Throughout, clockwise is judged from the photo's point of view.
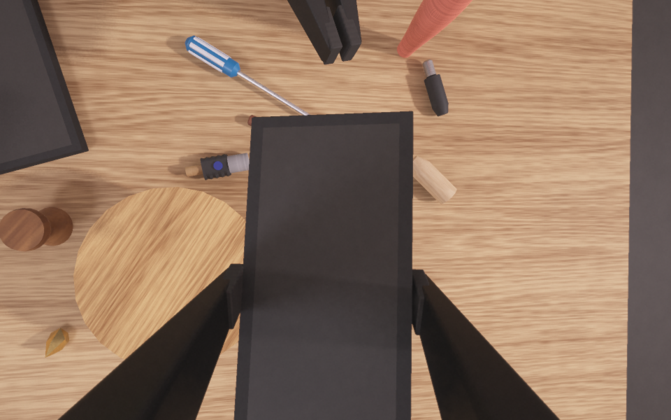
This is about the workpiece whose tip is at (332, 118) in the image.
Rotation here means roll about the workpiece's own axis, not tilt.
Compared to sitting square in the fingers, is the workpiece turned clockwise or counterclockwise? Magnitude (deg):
counterclockwise, 11°

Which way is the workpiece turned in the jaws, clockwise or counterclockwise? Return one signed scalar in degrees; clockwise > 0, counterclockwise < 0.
-11
